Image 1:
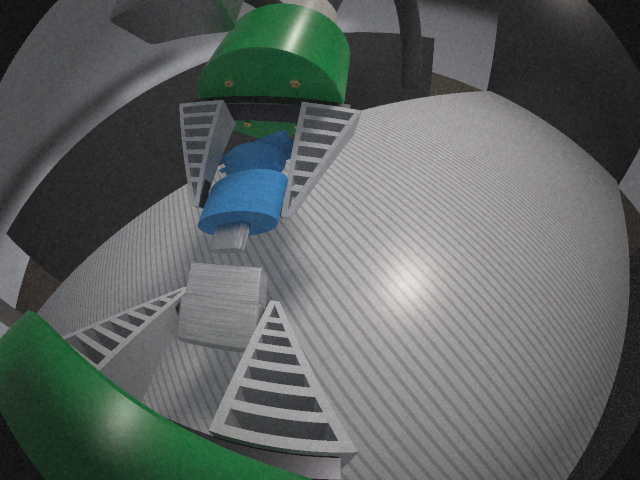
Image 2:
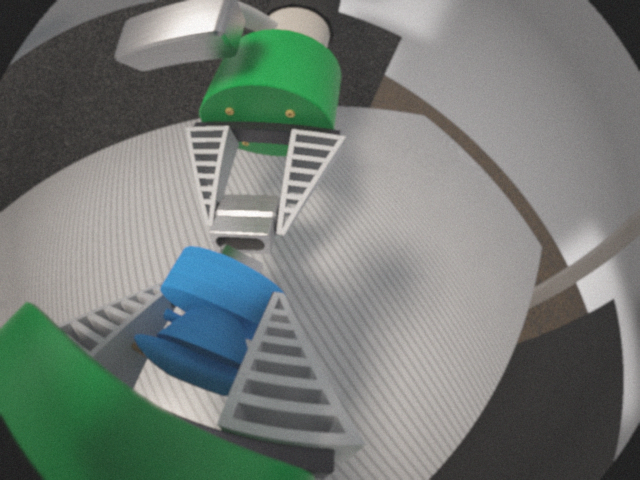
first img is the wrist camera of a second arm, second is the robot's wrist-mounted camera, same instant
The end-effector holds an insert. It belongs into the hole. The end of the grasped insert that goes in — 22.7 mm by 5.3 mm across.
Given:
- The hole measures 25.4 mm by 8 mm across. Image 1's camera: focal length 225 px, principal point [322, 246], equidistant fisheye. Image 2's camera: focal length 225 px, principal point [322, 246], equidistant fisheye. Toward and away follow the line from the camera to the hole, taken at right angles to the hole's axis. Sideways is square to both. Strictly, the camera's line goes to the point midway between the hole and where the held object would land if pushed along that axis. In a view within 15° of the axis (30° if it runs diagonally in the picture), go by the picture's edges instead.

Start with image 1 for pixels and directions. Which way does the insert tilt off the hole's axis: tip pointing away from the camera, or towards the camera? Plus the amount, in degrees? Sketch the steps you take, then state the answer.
Tip at [225, 251]
50 mm back along its center line: [253, 164]
If it were straight, that would be at [246, 166]
The difference has a component of 4.4 px towards the camera
At about 1.21 px/mm, that's 4.4 / 1.21 = 3.6 mm
Its rear end leans asin(3.6 / 50) = 4° that way, so its tip points away from the camera
Answer: Away, 4 degrees
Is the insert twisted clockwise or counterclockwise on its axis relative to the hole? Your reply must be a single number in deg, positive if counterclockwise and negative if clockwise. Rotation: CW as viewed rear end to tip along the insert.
-30
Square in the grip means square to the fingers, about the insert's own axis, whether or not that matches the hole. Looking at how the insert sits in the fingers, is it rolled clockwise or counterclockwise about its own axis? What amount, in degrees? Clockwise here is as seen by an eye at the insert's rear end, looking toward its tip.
Clockwise, 30 degrees
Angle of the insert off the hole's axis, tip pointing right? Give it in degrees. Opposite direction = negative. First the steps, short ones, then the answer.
Tip at [225, 251]
50 mm back along its center line: [253, 164]
If it were straight, that would be at [246, 166]
The difference has a component of 6.3 px right
At about 1.8 px/mm, that's 6.3 / 1.8 = 3.5 mm
Its rear end leans asin(3.5 / 50) = 4° that way, so its tip points left
Answer: -4
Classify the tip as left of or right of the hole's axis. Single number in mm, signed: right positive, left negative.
-3.5
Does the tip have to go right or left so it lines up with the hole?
Right
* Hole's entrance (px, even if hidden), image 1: [229, 269]
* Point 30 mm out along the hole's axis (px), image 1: [241, 210]
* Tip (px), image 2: [242, 256]
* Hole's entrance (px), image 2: [239, 243]
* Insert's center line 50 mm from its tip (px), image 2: [205, 355]
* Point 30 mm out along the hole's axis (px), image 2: [224, 294]
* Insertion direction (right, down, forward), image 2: [-0.02, -0.72, 0.69]
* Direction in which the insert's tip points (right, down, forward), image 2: [0.07, -0.68, 0.73]
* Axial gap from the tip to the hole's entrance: 8.4 mm
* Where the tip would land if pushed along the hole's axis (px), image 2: [246, 243]
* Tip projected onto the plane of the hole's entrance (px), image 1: [221, 269]
